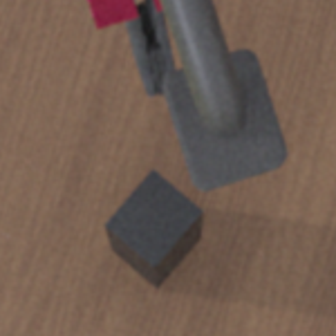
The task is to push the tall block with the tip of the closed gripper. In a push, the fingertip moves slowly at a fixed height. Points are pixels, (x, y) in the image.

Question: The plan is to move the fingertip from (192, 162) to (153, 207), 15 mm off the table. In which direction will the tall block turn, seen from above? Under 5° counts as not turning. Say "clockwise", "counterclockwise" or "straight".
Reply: counterclockwise
